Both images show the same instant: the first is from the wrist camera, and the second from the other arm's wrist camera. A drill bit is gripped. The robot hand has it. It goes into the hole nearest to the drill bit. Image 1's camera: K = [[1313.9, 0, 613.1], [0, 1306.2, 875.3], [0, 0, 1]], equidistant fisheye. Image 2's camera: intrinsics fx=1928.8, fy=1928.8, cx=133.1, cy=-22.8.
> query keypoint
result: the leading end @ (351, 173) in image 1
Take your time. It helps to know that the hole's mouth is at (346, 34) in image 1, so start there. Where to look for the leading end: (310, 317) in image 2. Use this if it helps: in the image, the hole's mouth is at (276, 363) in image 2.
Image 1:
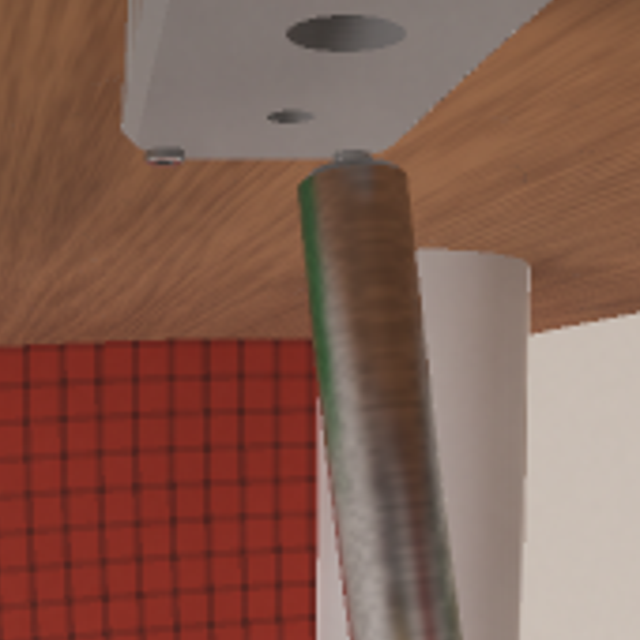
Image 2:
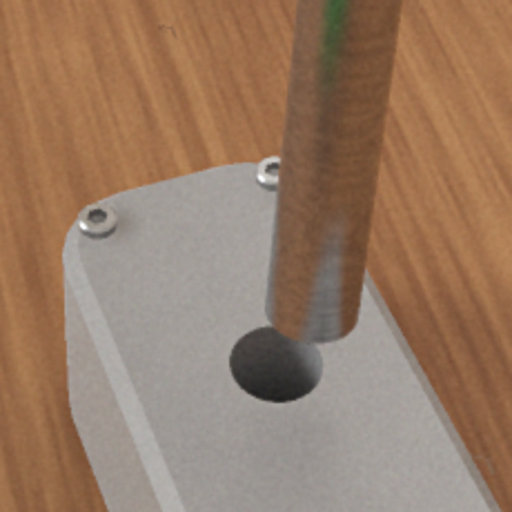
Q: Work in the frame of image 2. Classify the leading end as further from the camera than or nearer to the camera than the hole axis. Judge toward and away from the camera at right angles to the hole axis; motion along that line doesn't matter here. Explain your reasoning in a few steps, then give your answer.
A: Image 2: leading end at (310, 317), hole at (276, 363)
Image 1: leading end at (351, 173), hole at (346, 34)
Let g be the gap along the axis, d the offset away from image 2's camera, and s the offset to the right in image 2
s ≈ 3.3 mm
In image 2 it looks 5.1 mm out along the axis: 0.6 g + 0.8 d - 0.01 s = 5.1
In image 1 it looks 13.1 mm out along the axis: 0.94 g - 0.26 d + 0.2 s = 13.1
Solving: g = 12.4 mm, d = -2.9 mm
Answer: nearer
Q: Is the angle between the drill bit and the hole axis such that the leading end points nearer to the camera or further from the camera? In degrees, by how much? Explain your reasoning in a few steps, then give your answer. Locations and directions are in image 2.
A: If it were straight, the drill bit would be seen about 38° from end-on
It's seen about 47° from end-on
Its back end leans 47 - 38 = 9° further from the camera, so its leading end points nearer to the camera
Answer: 9 degrees nearer
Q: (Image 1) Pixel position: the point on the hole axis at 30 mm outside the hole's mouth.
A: (338, 355)
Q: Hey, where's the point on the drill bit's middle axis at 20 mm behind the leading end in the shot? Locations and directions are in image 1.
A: (373, 380)
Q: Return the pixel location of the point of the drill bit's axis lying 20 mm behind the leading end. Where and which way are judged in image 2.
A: (328, 171)
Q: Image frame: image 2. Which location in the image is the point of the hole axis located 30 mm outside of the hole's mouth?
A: (289, 183)
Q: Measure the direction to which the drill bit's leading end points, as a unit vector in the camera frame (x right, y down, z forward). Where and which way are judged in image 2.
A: [-0.04, 0.83, 0.55]
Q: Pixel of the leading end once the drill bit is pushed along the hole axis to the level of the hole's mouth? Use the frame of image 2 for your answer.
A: (304, 387)
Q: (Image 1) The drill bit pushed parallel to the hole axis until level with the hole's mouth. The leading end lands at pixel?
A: (355, 48)
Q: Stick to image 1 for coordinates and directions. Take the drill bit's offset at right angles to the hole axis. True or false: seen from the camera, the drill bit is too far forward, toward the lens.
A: False
